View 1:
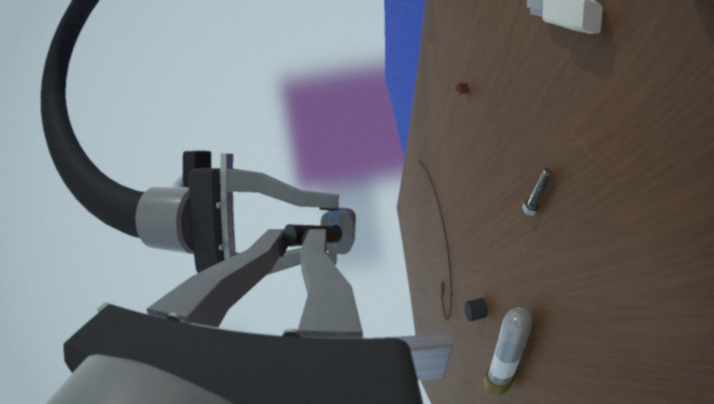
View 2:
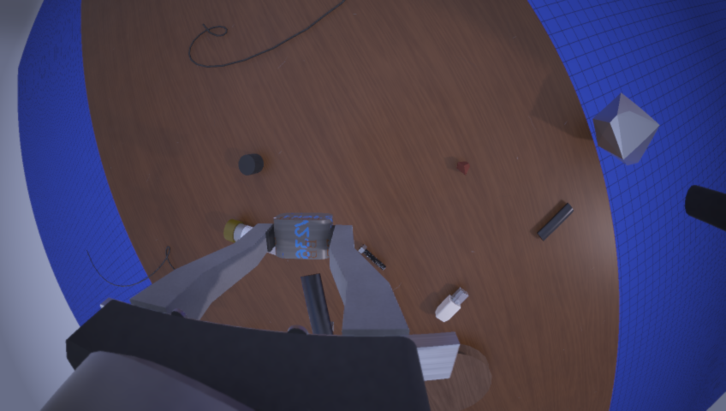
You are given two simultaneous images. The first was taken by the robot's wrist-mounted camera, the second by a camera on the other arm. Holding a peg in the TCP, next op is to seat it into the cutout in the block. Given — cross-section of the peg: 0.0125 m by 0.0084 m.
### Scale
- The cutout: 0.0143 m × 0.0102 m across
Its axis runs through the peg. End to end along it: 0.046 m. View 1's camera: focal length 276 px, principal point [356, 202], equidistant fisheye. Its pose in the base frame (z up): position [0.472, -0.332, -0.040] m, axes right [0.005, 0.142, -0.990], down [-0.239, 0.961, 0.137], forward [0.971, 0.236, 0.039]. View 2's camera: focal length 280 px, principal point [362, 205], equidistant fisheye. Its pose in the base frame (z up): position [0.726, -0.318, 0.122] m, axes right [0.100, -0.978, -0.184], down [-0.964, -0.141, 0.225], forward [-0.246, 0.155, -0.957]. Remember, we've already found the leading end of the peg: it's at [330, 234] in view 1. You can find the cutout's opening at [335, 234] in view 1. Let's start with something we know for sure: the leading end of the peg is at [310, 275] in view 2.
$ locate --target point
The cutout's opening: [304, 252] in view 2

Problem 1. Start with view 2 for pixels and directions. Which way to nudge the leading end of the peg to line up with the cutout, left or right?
left
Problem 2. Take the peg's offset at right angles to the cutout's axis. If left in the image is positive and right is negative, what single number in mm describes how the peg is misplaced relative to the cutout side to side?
-2.8 mm
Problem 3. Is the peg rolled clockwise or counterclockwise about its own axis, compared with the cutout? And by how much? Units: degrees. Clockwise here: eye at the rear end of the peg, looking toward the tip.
counterclockwise, 16°
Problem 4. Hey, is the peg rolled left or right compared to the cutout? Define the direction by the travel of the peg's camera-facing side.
left
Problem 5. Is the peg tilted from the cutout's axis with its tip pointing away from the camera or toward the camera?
away
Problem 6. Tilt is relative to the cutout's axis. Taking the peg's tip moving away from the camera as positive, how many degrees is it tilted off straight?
20°
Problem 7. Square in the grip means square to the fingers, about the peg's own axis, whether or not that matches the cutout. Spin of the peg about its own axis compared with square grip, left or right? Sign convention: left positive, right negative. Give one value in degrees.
10
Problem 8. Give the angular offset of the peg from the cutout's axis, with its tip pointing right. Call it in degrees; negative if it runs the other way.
-8
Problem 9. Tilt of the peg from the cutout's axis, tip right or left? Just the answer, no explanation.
left
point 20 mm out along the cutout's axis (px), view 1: [329, 241]
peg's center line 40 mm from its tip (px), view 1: [296, 235]
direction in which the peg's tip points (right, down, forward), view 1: [0.39, 0.09, 0.92]
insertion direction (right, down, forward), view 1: [0.11, -0.15, 0.98]
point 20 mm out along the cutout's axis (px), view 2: [305, 285]
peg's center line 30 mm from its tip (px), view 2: [321, 325]
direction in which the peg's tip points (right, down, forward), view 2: [-0.20, -0.97, 0.17]
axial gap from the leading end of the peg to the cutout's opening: 13.2 mm
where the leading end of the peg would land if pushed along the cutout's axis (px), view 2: [309, 253]
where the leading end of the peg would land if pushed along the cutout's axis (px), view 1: [334, 229]
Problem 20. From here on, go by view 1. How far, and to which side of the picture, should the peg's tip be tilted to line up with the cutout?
17° to the left
